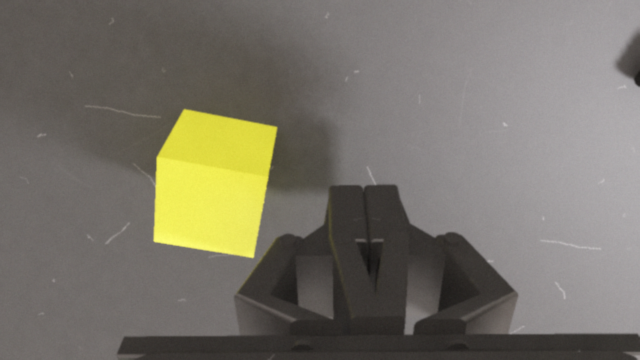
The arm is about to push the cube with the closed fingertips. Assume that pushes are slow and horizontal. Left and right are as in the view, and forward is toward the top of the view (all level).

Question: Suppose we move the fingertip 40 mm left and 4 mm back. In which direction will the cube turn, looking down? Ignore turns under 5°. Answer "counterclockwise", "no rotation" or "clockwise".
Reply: clockwise
